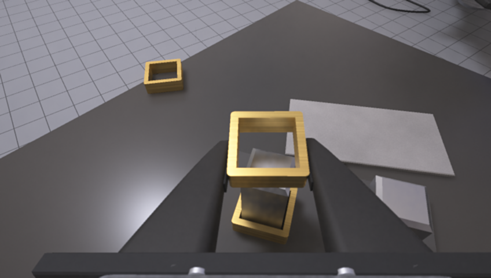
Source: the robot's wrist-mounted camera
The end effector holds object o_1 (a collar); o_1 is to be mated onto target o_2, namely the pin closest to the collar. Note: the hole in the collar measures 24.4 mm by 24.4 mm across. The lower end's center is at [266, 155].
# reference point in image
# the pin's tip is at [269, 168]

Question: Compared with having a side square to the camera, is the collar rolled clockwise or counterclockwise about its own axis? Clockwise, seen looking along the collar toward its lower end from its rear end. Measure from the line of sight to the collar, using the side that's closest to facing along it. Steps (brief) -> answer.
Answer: Across its lower end, its midline runs from [231, 155] to [302, 155]
Square to the camera, that would run from [231, 153] to [302, 157]
So it's rolled about 3° counterclockwise
=> counterclockwise
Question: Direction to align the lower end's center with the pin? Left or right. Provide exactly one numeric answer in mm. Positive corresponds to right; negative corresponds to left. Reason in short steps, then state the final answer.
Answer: Lower end at [266, 155], pin at [269, 168]
Gap along the axis ≈ 8.8 mm
Pushed straight on, it lands at [265, 166]
Its miss has a component of 4.5 px left
Scale that way ≈ 2.17 px/mm
Offset = 4.5 / 2.17 = 2.1 mm
=> +2.1
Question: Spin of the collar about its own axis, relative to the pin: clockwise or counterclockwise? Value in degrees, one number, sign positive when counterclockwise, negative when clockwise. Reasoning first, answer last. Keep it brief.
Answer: Across its lower end, its midline runs from [231, 155] to [302, 155]
Matched to the pin, that would run from [232, 147] to [301, 163]
So it's rolled about 15° counterclockwise
=> +15
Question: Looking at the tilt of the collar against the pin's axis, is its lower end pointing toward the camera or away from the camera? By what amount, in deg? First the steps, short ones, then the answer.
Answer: If it were straight, the collar would be seen about 36° from end-on
It's seen about 30° from end-on
Its rear end leans 36 - 30 = 6° toward the camera, so its lower end points away from the camera
=> away, 6°
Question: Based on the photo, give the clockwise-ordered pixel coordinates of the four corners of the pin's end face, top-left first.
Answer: [256, 149], [292, 157], [285, 189], [245, 179]
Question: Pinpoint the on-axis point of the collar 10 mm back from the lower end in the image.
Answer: [267, 142]
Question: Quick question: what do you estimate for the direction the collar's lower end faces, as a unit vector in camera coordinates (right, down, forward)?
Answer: [0.03, 0.55, 0.84]
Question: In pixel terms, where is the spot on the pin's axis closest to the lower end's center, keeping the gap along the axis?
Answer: [271, 157]
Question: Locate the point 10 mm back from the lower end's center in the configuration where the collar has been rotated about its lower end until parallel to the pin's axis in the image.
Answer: [267, 140]
